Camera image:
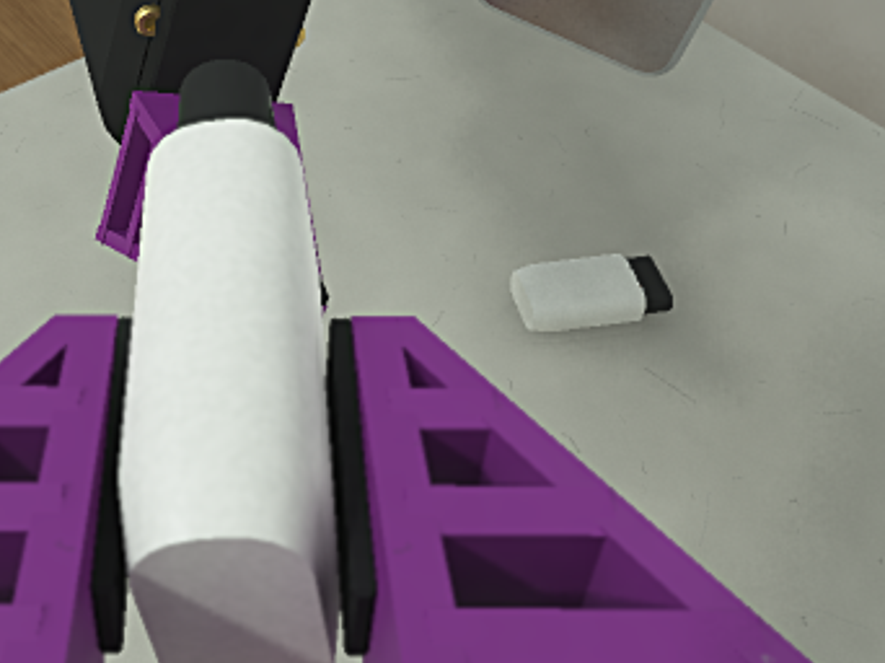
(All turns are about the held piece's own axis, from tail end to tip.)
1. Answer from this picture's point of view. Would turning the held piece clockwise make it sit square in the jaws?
Yes

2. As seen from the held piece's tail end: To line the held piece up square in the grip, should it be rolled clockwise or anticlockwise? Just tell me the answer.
Clockwise
